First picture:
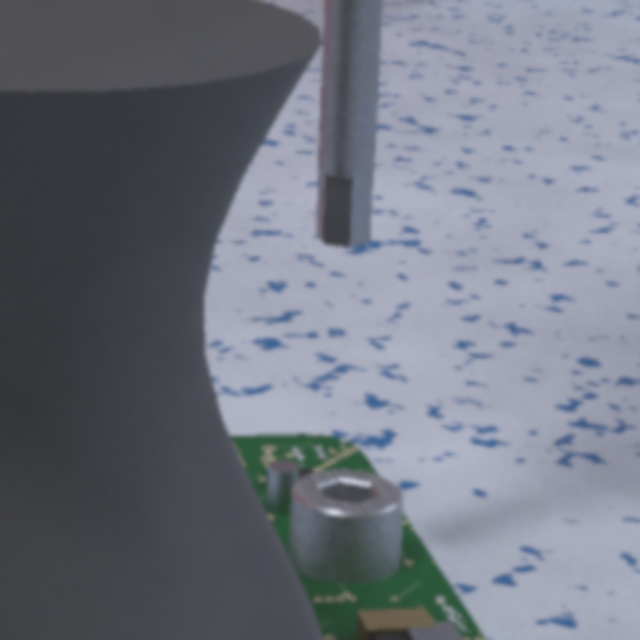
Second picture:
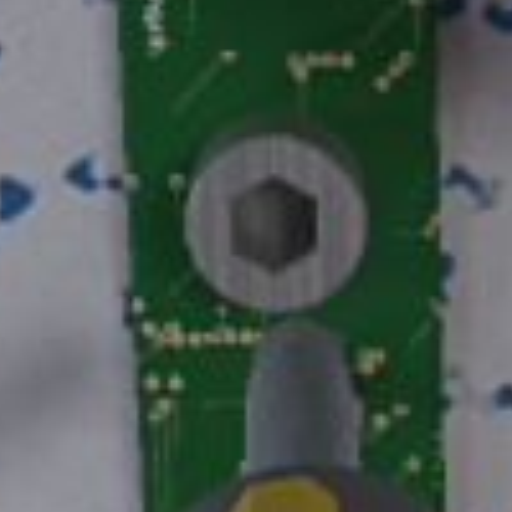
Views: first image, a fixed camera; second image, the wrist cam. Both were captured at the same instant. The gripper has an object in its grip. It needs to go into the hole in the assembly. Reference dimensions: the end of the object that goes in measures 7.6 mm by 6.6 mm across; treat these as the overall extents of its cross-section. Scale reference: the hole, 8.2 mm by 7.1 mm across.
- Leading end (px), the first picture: (342, 240)
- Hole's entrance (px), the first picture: (347, 490)
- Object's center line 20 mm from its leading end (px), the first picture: (349, 96)
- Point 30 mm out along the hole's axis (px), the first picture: (359, 280)
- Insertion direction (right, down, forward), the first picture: [-0.03, 0.97, 0.23]
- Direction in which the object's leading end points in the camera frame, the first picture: [-0.02, 0.96, 0.27]
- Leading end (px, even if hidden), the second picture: (298, 362)
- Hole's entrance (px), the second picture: (276, 225)
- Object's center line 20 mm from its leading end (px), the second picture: (301, 428)
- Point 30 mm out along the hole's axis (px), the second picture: (270, 318)
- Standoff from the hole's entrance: 3.5 cm
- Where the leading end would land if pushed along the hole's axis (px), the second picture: (301, 249)
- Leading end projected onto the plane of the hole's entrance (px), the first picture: (329, 485)
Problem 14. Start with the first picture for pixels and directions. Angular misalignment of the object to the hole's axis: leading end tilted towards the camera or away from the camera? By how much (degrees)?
2.6 degrees away
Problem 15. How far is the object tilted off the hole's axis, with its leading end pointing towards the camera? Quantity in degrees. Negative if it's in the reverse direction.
-2.6
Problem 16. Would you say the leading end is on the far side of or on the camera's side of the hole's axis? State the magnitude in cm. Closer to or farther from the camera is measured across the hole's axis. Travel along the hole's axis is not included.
0.1 cm to the far side
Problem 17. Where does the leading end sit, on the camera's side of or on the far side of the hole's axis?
Far side
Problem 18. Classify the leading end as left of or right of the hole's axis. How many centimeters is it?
0.3 cm left
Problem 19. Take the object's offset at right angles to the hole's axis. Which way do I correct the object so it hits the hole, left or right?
right
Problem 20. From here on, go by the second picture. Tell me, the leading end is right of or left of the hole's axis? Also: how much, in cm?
0.2 cm right
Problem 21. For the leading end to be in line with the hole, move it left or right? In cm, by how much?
0.2 cm left
